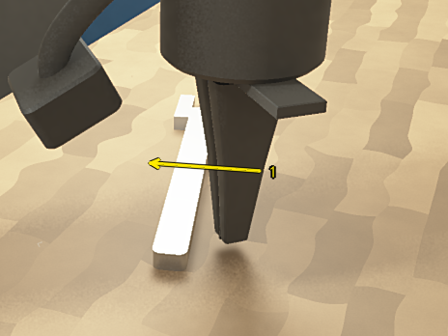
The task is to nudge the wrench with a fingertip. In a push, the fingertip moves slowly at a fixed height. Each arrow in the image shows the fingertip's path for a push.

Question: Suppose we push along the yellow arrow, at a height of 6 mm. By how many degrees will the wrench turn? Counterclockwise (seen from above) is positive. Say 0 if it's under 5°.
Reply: -23
